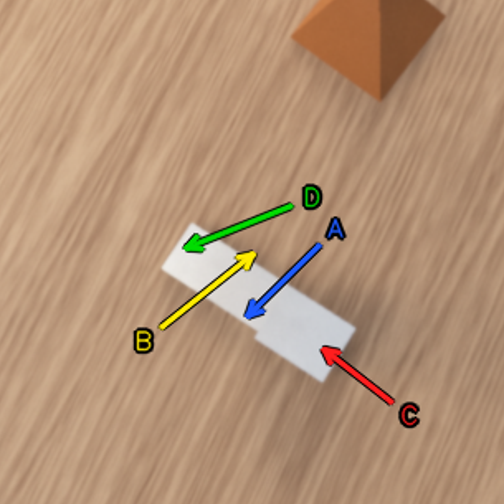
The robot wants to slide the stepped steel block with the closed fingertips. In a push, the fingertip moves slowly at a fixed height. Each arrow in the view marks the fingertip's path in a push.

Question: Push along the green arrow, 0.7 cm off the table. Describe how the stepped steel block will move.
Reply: It slides, and turns counterclockwise by about 20° (seen from above).
